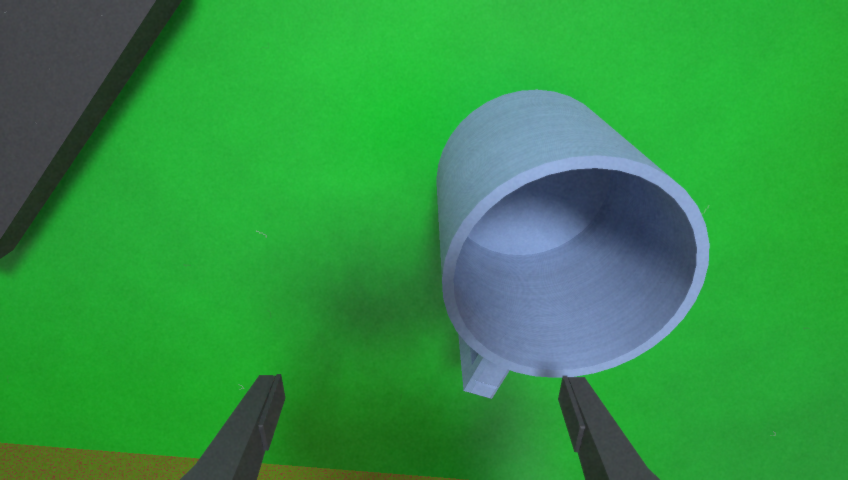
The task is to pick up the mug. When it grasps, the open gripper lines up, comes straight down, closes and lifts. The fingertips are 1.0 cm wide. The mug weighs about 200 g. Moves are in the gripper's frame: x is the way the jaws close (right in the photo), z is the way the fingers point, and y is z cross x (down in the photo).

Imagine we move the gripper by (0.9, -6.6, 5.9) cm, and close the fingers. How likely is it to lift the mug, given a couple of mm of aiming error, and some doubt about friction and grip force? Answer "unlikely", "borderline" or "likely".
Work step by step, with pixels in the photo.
Open fingertips: (329, 104) and (572, 106)
Their height above the table: 4.0 cm
Way in: a finger hits the mug at (610, 157).
Answer: unlikely
